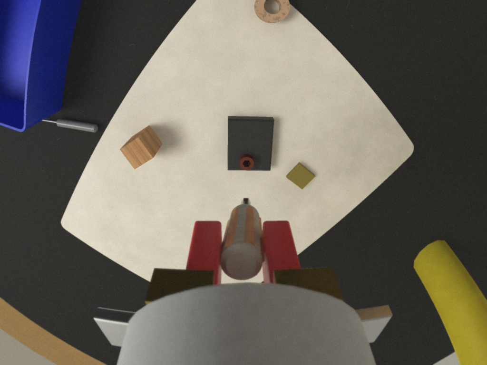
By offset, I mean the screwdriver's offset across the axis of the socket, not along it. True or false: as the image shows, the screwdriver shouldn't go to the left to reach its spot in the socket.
True
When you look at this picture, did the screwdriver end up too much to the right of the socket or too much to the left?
left
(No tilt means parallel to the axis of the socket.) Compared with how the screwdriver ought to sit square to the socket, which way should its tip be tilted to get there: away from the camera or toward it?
Toward it
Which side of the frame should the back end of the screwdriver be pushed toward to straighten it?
Right
